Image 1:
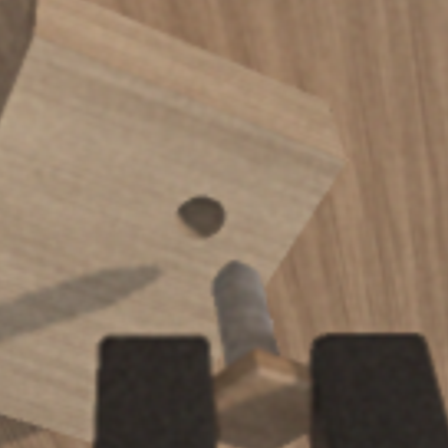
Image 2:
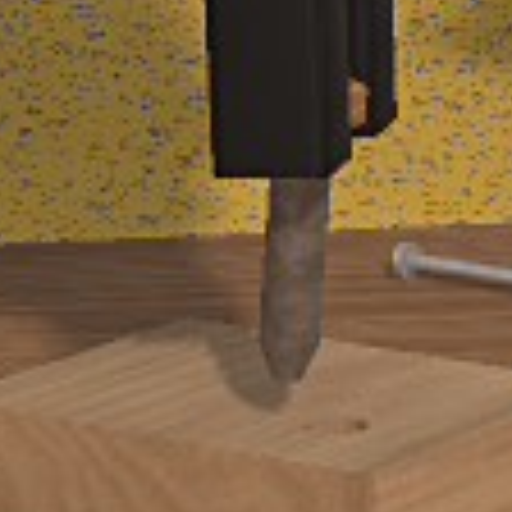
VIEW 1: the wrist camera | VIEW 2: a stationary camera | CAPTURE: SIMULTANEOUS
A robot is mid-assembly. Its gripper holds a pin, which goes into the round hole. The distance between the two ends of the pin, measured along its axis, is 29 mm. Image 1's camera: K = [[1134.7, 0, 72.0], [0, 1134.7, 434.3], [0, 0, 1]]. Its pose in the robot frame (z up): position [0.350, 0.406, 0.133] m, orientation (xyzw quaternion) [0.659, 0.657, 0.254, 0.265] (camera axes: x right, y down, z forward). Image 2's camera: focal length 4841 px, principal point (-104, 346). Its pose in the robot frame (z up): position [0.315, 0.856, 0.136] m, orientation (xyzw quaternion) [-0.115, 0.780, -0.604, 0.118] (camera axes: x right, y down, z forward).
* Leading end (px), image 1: (233, 270)
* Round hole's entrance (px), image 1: (200, 218)
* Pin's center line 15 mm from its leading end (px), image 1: (247, 338)
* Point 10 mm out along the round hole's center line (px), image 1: (206, 265)
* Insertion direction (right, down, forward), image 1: [0.01, -0.68, 0.73]
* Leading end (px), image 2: (286, 377)
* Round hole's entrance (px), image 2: (336, 426)
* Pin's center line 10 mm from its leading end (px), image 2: (293, 276)
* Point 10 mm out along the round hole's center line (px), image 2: (334, 325)
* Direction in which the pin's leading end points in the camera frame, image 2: [-0.04, 0.96, 0.27]
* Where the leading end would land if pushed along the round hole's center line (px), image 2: (288, 434)
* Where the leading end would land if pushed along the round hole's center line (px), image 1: (229, 244)

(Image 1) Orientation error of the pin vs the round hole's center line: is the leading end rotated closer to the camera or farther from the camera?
Farther

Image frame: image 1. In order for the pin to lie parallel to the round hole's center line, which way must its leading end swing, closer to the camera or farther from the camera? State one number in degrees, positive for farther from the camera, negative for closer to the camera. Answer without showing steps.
-5

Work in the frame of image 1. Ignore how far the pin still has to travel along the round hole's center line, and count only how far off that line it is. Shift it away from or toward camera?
Toward

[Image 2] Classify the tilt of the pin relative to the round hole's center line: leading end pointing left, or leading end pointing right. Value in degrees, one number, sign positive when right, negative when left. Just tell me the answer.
-5

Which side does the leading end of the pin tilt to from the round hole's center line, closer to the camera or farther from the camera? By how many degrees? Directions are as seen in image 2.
2 deg farther
